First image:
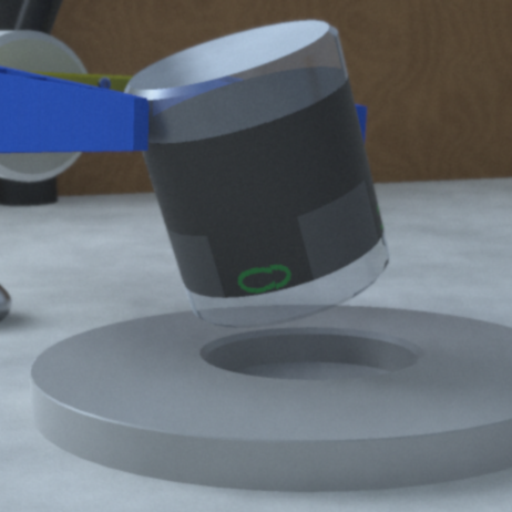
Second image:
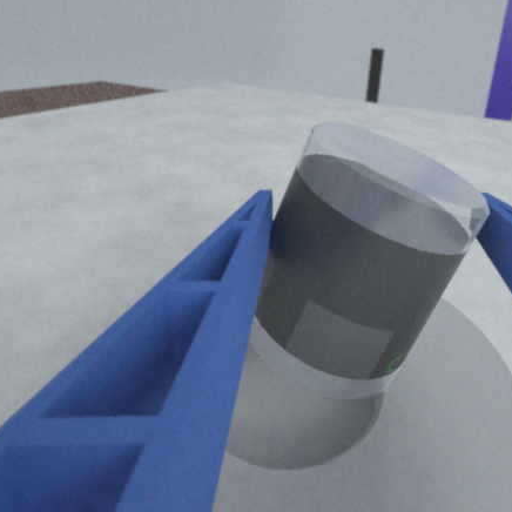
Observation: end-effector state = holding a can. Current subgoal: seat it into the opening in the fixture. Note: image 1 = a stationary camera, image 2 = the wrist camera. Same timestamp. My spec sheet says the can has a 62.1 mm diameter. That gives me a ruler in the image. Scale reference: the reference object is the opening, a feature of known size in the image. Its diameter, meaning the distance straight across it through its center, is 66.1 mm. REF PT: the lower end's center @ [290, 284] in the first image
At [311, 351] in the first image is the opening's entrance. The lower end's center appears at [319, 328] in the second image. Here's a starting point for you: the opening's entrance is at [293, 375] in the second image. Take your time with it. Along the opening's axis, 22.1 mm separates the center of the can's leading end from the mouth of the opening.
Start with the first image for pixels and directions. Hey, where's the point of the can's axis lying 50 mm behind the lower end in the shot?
[247, 126]
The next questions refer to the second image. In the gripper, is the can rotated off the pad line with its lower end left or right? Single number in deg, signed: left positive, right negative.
22
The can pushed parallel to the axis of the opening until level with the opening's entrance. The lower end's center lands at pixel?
[314, 375]
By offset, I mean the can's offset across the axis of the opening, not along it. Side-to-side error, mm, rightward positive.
8.2 mm
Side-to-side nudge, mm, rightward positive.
-8.2 mm
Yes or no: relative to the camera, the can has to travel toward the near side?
Yes
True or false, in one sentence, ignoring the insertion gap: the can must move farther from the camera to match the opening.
False, it must not move farther from the camera.
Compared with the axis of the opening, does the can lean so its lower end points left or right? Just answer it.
left
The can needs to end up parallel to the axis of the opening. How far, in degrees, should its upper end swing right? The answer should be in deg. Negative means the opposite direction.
-18
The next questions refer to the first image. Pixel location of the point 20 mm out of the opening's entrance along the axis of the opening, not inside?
[311, 288]
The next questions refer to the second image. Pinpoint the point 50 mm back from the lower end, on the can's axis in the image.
[375, 214]
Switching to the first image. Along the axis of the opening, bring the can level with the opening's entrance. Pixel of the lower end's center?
[290, 355]
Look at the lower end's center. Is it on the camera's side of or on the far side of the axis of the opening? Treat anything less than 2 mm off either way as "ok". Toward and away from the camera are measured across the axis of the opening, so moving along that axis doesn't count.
camera's side
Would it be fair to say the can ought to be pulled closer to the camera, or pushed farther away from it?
pushed
